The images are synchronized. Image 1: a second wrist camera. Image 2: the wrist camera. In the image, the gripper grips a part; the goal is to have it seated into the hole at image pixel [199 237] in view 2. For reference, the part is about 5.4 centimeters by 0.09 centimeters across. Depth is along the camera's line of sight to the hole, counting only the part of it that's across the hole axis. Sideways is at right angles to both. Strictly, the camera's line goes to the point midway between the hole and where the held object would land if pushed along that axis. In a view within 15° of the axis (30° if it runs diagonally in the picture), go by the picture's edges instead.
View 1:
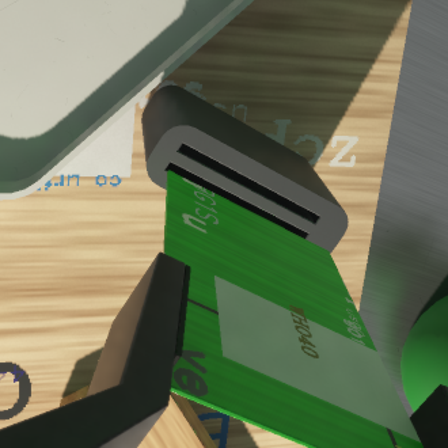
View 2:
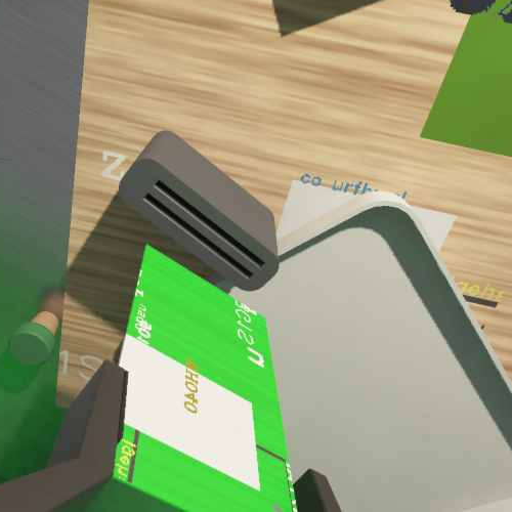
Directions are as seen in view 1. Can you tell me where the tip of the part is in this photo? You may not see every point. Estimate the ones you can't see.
(250, 213)

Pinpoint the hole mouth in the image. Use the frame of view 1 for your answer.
(252, 185)

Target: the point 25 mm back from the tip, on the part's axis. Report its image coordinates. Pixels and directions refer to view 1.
(262, 255)

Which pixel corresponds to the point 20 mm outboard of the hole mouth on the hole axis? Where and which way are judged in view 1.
(265, 213)

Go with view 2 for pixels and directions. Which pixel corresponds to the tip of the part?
(207, 282)

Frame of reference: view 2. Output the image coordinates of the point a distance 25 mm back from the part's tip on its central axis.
(207, 327)

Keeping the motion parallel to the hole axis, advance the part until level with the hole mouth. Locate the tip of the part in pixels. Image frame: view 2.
(213, 248)

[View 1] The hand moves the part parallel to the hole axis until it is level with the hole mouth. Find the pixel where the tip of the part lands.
(234, 174)

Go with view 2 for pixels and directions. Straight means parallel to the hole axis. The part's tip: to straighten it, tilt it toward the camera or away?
Away, by 2°.

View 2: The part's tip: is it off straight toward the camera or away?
Toward, by 2°.

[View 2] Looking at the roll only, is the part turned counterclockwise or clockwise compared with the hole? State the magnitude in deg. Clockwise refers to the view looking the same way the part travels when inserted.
2° counterclockwise

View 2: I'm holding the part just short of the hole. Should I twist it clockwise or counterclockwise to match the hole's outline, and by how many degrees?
Clockwise, 2 degrees.

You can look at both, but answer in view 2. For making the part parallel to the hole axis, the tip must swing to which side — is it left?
no

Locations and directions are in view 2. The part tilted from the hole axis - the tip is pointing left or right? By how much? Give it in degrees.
5° left

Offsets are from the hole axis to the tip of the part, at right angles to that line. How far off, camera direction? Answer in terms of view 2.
4 mm too far from the camera.

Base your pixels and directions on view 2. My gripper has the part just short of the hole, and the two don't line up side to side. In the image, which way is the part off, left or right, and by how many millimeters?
Right, 6 mm

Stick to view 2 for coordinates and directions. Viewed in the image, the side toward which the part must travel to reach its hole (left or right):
Left

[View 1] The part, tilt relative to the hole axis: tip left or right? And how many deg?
4° right
